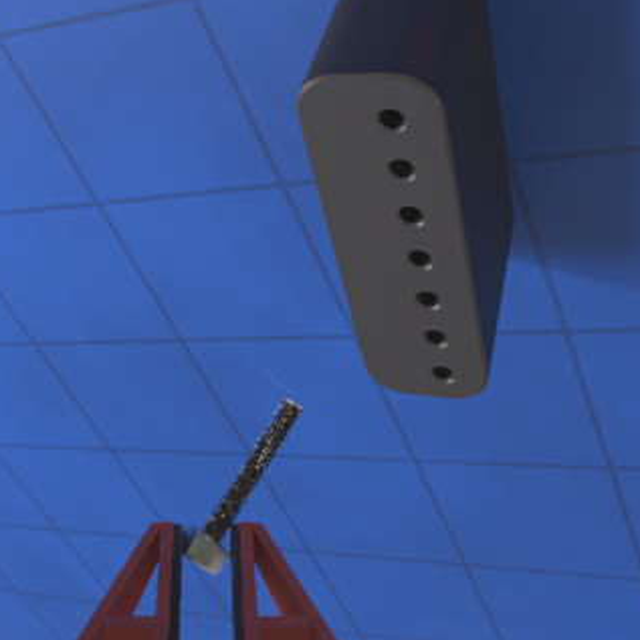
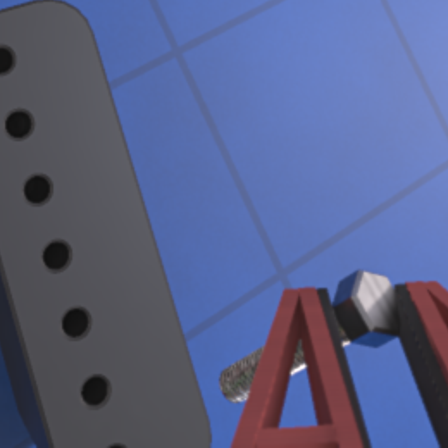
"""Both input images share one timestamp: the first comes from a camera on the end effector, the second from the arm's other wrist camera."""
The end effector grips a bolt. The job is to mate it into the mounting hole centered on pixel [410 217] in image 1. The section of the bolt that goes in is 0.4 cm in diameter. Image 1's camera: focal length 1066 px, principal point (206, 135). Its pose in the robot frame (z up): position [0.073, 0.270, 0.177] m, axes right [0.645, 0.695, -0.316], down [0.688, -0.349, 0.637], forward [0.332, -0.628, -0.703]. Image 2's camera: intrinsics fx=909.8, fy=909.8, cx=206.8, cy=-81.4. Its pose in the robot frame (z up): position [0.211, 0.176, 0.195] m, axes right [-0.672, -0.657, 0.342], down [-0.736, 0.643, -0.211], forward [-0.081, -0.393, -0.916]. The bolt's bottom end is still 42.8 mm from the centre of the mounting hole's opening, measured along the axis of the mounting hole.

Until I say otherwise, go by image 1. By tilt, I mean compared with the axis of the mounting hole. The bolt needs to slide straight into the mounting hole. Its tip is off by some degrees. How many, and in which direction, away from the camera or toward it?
30 degrees, toward the camera.

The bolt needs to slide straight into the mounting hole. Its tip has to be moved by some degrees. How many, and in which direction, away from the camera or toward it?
30 degrees, away from the camera.

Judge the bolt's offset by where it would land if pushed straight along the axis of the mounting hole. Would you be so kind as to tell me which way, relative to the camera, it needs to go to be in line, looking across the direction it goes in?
Toward the camera

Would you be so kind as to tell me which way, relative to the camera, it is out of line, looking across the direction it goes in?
Away from the camera

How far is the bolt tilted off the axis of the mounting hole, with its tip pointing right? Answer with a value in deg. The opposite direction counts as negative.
16

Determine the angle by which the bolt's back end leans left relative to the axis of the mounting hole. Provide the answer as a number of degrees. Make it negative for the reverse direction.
16
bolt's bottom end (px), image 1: (295, 403)
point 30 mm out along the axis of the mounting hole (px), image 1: (375, 352)
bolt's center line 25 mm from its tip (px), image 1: (200, 553)
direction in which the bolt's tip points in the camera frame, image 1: [0.56, -0.80, 0.21]
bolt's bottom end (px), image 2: (231, 385)
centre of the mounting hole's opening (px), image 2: (75, 323)
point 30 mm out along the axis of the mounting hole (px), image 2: (125, 370)
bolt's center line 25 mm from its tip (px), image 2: (373, 305)
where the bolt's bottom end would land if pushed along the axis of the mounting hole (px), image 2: (133, 316)
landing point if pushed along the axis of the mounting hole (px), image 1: (358, 204)
